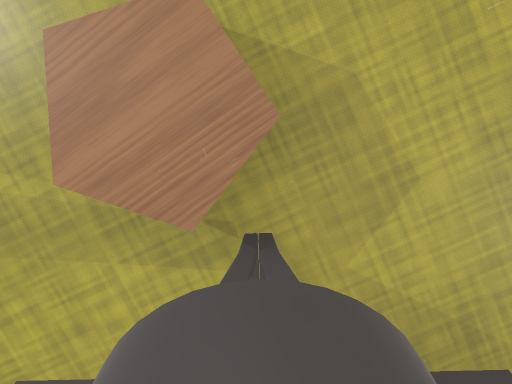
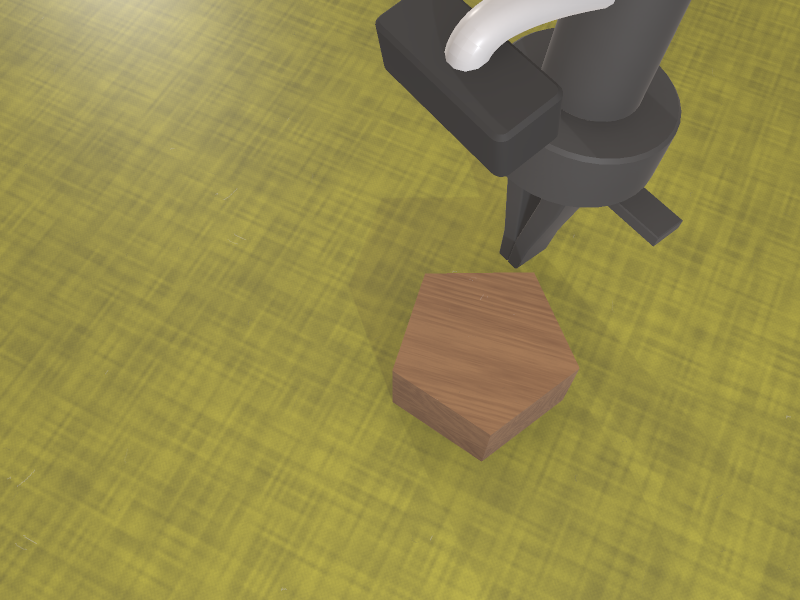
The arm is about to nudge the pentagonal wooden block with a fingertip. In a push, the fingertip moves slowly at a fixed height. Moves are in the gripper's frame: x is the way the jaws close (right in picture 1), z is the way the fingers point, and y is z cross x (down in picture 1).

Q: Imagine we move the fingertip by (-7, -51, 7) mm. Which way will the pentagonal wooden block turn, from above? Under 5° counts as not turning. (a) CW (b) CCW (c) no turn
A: b

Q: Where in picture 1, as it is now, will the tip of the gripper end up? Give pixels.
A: (239, 144)

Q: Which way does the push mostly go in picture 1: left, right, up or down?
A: up

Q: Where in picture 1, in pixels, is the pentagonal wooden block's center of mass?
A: (167, 115)
